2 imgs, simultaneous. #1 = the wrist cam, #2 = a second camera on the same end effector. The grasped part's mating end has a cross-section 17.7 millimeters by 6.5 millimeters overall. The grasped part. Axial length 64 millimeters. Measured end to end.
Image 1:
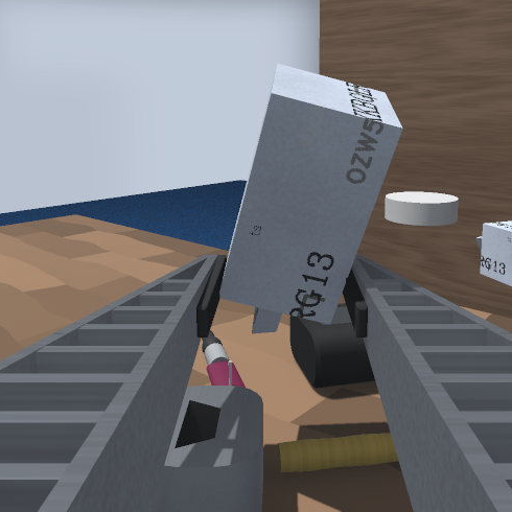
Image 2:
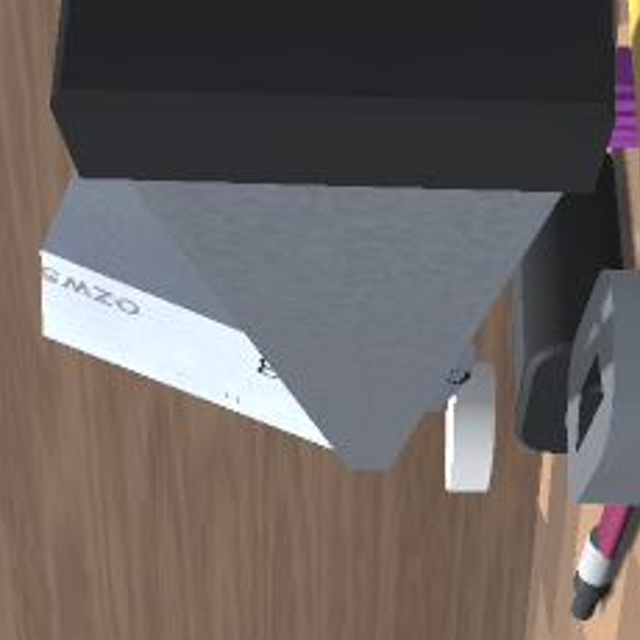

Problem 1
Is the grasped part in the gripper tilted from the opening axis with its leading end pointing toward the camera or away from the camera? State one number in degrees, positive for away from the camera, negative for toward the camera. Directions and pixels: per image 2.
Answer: 9

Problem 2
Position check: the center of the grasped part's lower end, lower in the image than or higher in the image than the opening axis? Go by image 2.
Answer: Higher

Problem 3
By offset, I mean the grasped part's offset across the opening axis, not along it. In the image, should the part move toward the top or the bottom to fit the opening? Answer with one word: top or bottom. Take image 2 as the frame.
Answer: bottom

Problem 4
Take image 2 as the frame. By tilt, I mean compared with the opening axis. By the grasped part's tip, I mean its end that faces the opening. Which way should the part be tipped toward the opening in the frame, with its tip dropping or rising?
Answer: rising

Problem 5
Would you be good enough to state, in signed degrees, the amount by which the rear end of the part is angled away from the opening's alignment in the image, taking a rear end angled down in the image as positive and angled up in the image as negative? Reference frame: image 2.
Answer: -20°

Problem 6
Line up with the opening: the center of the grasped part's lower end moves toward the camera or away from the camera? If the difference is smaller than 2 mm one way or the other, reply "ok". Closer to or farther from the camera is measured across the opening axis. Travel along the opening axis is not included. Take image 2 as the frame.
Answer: Toward

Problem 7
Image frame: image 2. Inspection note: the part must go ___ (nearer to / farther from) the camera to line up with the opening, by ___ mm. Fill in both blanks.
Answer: Nearer to, 29.1 mm

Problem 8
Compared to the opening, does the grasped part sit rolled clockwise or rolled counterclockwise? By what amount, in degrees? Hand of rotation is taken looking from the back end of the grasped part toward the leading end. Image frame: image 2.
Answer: 0 degrees
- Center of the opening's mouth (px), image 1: (200, 422)
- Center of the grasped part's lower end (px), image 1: (265, 316)
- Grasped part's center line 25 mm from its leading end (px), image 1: (289, 239)
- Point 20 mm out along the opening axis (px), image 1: (198, 341)
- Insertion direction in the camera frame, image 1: [0.00, 0.99, 0.16]
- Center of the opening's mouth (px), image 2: (588, 400)
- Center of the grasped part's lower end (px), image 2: (459, 377)
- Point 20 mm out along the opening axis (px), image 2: (442, 395)
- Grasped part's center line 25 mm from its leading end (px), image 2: (315, 317)
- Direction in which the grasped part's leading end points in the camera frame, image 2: [0.92, 0.34, 0.20]
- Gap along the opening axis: 16.0 mm
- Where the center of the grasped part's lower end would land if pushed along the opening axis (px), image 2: (558, 380)
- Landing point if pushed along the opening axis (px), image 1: (265, 371)

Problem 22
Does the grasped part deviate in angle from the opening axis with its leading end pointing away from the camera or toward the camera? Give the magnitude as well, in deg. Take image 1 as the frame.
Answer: Away, 17 degrees

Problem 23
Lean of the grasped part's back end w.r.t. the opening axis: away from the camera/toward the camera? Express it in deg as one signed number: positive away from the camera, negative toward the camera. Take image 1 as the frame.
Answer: -17
